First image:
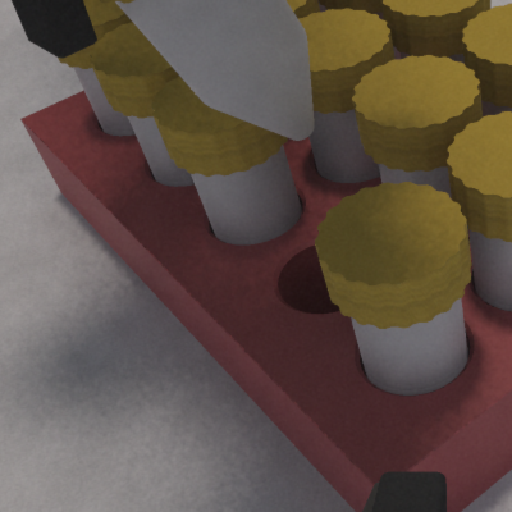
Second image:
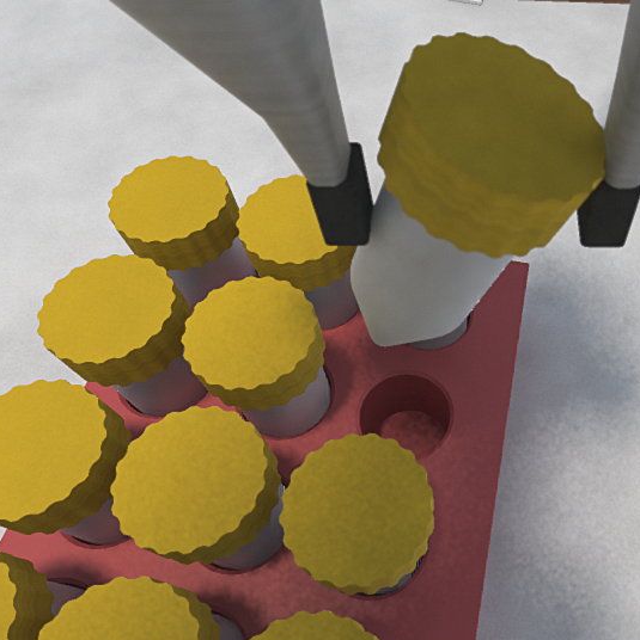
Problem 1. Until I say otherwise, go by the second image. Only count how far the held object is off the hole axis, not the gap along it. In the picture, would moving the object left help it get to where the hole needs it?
No
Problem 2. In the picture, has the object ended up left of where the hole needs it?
Yes
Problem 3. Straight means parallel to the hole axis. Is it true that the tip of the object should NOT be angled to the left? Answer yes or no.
yes
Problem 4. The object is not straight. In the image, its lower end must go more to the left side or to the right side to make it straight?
right
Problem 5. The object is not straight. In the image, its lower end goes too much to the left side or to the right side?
left
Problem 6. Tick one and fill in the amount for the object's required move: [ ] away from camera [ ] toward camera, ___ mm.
Toward camera, 2.1 mm
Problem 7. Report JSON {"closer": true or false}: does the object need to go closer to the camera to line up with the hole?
{"closer": true}
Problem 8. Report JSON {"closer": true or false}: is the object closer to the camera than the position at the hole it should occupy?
{"closer": false}
